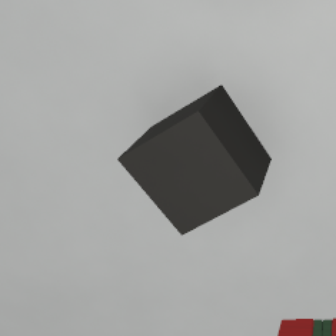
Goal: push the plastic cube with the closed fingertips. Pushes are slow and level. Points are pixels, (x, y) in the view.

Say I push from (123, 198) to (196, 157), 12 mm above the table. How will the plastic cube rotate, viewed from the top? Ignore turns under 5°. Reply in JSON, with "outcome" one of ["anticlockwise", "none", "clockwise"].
{"outcome": "none"}

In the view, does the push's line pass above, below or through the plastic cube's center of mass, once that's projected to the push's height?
Through it

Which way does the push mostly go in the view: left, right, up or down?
right
